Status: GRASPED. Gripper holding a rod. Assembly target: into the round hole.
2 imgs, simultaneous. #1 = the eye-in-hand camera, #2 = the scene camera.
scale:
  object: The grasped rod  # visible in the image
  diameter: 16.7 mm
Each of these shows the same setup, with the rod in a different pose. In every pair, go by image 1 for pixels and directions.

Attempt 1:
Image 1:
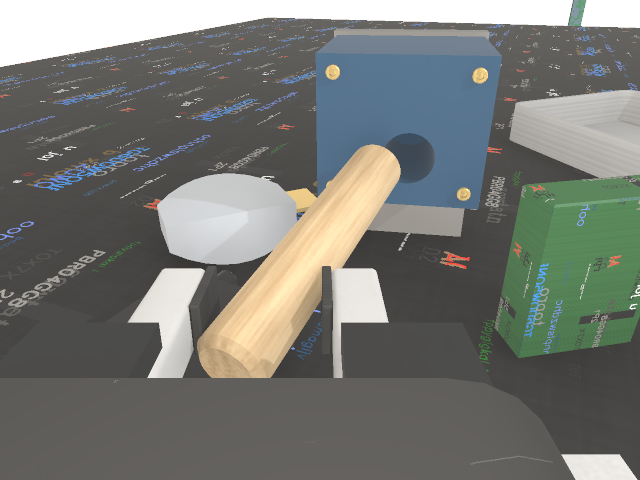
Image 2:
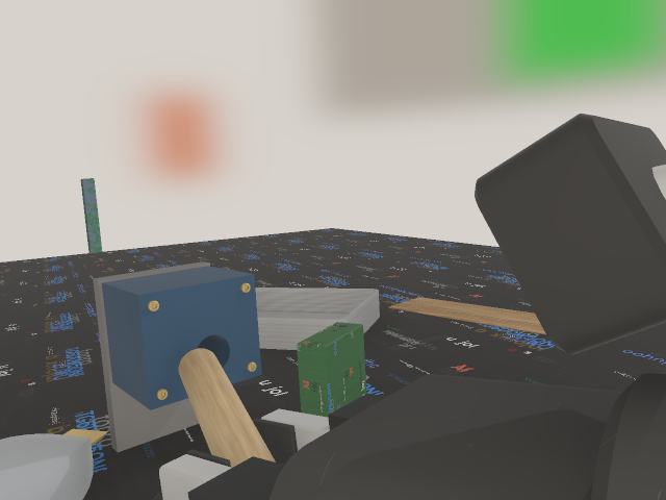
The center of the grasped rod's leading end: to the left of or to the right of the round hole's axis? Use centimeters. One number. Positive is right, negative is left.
-0.94
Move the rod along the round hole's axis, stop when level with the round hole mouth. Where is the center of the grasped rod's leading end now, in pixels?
x=378, y=161
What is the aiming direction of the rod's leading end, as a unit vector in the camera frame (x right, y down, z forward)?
[0.42, -0.57, 0.70]
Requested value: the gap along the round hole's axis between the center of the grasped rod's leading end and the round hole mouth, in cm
0.37 cm

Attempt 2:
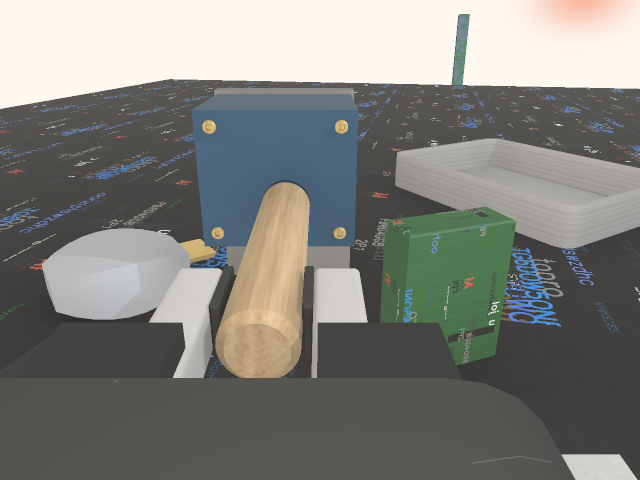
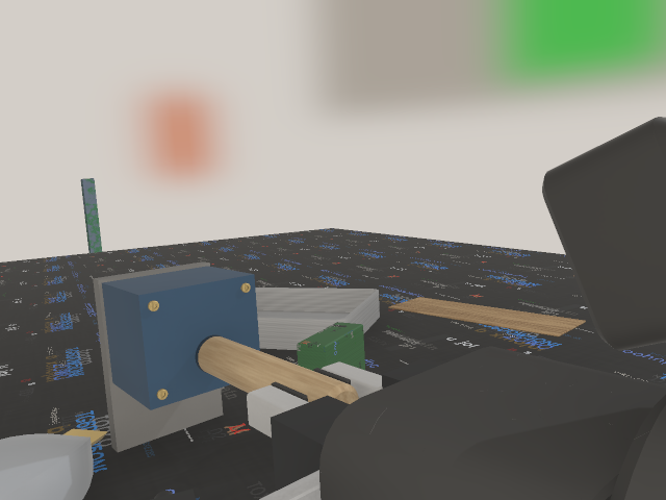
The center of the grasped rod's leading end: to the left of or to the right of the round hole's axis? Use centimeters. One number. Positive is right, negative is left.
0.00
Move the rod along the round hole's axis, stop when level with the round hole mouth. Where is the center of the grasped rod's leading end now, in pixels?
x=286, y=203
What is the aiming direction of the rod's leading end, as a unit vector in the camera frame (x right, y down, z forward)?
[0.00, -0.38, 0.92]
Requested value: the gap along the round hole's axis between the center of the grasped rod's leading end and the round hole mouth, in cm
0.01 cm

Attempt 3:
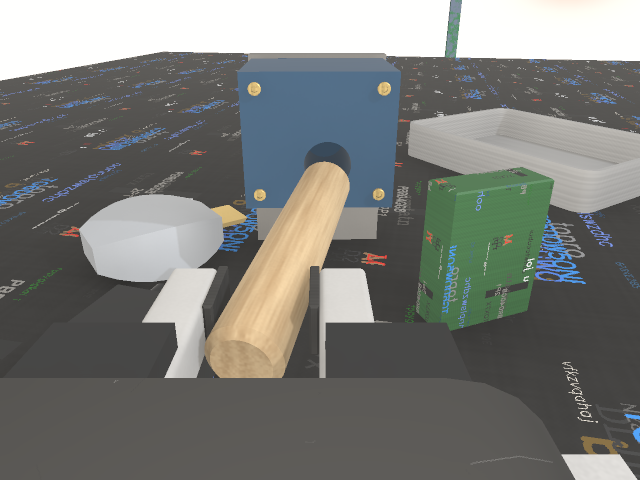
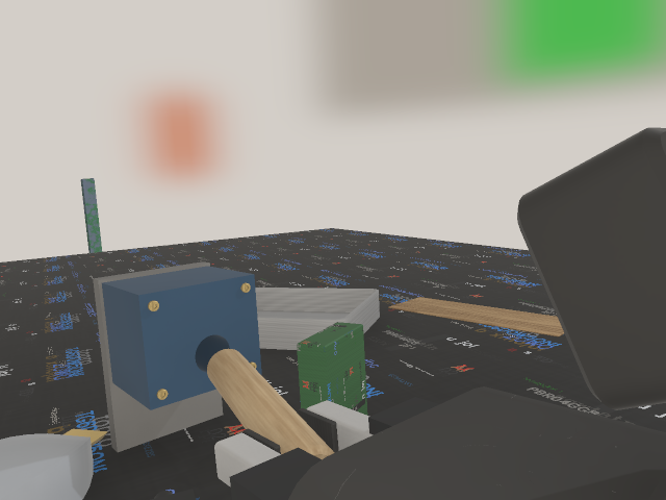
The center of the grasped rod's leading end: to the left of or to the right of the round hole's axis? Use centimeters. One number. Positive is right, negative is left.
-0.10
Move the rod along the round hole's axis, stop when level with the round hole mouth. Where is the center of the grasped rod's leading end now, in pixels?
x=325, y=172
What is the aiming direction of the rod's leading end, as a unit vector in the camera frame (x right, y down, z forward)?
[0.20, -0.50, 0.85]
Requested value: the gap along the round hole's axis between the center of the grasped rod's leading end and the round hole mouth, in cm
1.16 cm

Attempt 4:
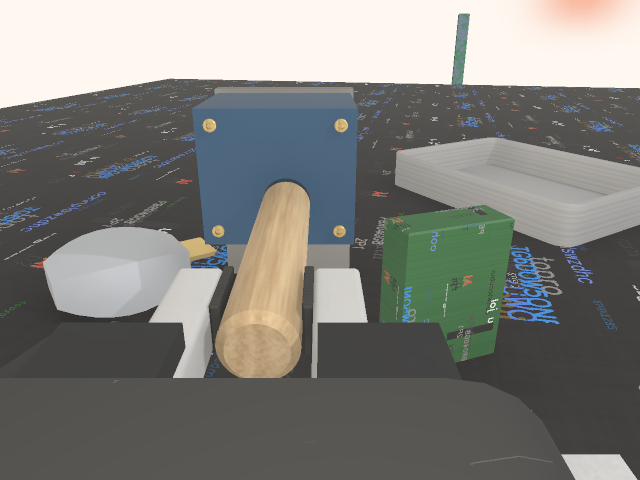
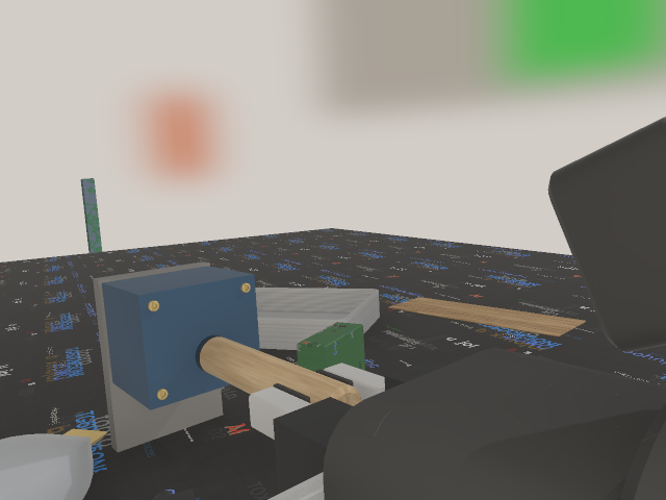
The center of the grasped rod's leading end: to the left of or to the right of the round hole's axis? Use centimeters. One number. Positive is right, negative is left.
0.02
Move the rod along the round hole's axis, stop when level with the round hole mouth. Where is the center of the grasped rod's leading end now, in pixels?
x=286, y=201
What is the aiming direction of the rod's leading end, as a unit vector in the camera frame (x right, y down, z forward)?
[0.00, -0.39, 0.92]
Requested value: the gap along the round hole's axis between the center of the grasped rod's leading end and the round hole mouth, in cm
0.14 cm
